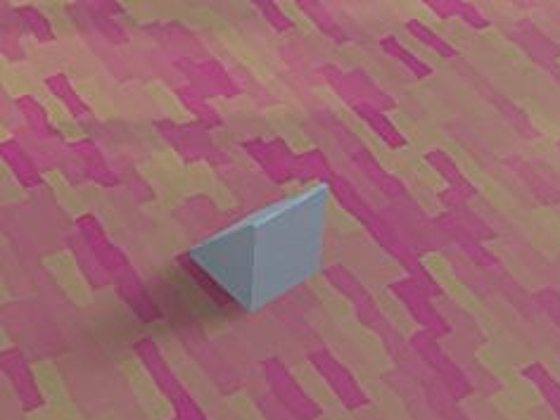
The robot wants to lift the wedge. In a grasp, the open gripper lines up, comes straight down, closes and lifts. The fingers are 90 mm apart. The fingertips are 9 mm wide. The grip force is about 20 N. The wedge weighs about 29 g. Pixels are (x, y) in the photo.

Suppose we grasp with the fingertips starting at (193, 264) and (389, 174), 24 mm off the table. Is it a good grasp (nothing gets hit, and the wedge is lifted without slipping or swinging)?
Yes.
